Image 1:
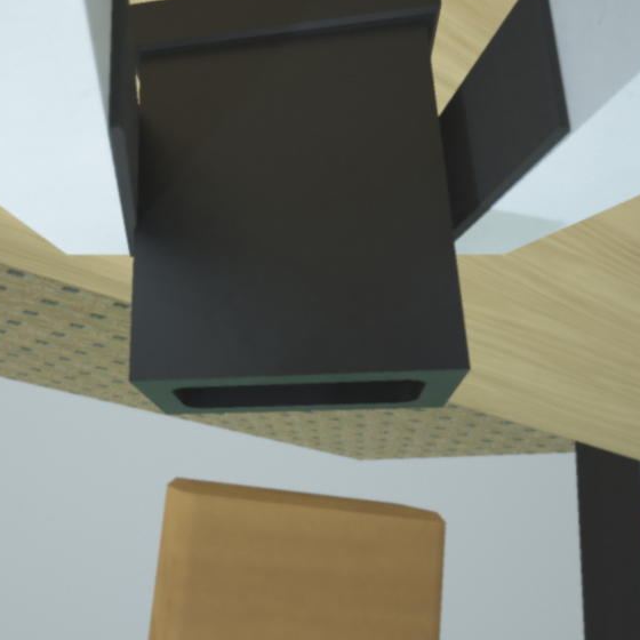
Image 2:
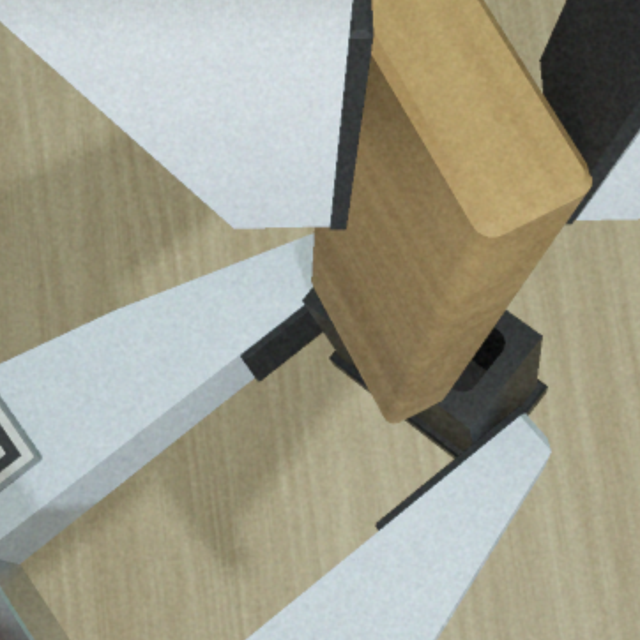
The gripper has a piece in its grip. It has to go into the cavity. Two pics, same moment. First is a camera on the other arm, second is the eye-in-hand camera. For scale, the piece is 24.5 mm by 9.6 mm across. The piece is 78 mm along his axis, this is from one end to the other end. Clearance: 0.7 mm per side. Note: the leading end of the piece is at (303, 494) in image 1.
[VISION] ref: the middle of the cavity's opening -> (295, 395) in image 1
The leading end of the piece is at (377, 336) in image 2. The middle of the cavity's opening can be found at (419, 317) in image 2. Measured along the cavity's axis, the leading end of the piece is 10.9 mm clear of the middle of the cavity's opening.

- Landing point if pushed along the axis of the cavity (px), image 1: (298, 378)

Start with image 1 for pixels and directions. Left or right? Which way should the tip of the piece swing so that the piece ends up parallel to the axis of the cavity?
Left

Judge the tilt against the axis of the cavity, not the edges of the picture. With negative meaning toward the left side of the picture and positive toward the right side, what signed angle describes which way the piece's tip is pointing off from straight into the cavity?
+8°
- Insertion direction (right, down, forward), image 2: [0.16, 0.27, 0.95]
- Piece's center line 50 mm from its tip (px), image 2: (416, 209)
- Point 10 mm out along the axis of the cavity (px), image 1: (300, 491)
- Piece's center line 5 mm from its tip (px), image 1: (298, 550)

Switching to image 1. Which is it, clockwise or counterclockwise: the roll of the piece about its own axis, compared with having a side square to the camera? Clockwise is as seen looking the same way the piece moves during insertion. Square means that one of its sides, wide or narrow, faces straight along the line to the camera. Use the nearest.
Clockwise

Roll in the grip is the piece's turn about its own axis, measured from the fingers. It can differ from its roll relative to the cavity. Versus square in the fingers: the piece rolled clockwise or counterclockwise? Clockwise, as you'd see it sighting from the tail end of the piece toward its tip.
Counterclockwise

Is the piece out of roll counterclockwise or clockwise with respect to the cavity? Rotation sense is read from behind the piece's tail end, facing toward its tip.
Clockwise
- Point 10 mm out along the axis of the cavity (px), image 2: (414, 300)

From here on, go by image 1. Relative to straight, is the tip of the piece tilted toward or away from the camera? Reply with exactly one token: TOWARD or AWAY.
TOWARD

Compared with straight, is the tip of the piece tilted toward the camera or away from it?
The tip is tilted 8° toward the camera.
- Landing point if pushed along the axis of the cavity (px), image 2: (385, 353)
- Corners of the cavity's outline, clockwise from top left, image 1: (167, 387), (429, 378), (416, 402), (187, 409)

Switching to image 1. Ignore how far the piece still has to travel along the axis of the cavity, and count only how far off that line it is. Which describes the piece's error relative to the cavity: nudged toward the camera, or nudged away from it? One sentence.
It's nudged toward the camera.
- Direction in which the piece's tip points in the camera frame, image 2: [-0.03, 0.28, 0.96]
